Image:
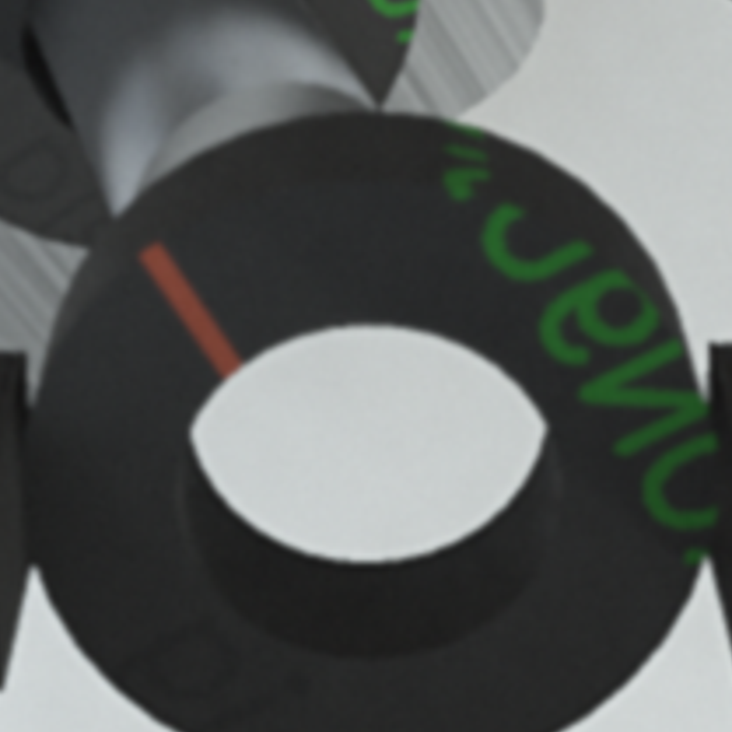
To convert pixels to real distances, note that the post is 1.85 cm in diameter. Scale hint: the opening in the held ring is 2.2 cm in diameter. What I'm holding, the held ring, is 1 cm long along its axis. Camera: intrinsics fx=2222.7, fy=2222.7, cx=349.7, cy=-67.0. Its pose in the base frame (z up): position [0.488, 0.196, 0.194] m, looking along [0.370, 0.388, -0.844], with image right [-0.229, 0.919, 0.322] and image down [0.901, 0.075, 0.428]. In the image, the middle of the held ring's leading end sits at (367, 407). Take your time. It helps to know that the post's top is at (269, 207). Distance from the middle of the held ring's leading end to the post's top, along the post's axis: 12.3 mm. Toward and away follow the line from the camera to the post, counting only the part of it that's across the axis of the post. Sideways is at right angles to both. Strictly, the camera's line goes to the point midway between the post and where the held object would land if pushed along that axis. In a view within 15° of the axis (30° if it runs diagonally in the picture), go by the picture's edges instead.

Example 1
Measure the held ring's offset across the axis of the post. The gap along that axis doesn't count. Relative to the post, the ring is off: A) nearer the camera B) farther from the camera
B
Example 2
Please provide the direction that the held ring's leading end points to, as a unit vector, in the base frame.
[0.06, 0.34, -0.94]
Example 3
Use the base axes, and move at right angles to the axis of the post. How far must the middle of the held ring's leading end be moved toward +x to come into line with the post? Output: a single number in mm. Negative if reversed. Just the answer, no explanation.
-6.6
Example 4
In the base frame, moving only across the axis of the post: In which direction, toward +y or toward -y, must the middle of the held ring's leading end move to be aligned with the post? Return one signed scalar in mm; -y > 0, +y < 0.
+4.2
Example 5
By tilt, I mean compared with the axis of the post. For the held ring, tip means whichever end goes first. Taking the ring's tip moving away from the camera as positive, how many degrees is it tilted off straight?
15°
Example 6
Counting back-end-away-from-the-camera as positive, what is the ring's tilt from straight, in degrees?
-15 degrees
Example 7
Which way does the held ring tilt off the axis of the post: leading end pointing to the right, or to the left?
Right
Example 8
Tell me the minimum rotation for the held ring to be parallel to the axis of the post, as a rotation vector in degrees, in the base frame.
[-20, 4, 0]
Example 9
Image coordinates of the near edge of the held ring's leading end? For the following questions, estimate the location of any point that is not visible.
(241, 131)
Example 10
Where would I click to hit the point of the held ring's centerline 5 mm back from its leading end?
(368, 451)
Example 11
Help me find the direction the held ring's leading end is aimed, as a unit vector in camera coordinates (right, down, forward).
[0.00, -0.32, 0.95]
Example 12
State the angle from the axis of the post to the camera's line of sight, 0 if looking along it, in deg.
37
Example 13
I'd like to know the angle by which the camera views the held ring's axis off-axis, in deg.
31
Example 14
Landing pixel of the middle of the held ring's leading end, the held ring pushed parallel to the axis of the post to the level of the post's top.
(306, 294)
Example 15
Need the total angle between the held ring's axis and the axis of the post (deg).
20
